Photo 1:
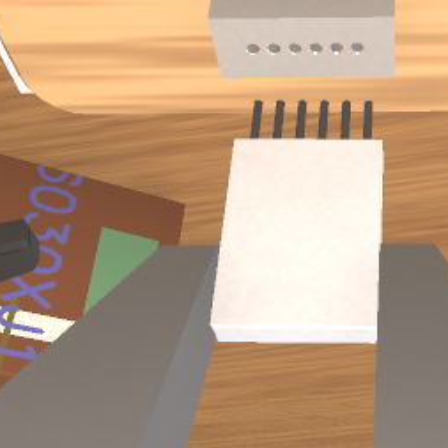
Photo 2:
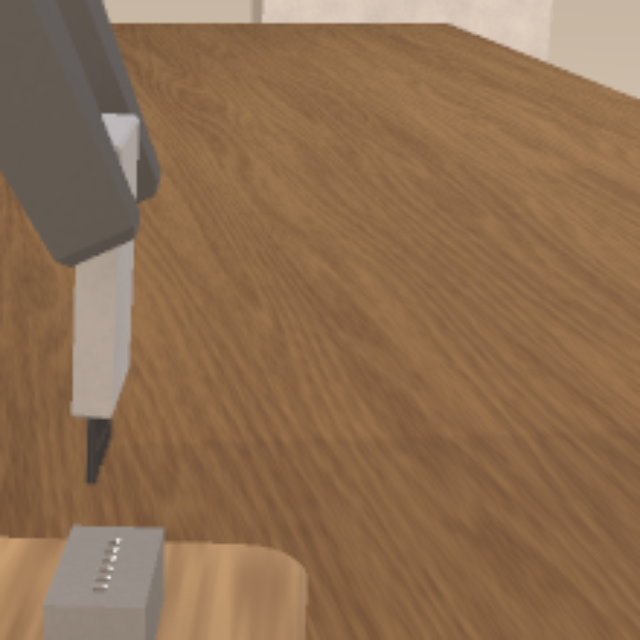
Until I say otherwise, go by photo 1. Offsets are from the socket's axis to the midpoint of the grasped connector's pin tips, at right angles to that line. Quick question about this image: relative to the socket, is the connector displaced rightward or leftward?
It's displaced rightward.
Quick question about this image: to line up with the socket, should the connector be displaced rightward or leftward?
It should be displaced leftward.
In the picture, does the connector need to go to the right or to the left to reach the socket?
It needs to go to the left.
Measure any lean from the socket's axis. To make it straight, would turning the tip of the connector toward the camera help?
No
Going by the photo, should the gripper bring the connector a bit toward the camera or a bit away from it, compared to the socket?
A bit away from the camera, 0.9 mm.
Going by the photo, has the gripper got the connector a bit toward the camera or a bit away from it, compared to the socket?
A bit toward the camera, 0.9 mm.
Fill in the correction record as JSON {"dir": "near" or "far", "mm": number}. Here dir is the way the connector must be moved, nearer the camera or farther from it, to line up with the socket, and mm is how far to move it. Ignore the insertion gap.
{"dir": "far", "mm": 0.9}
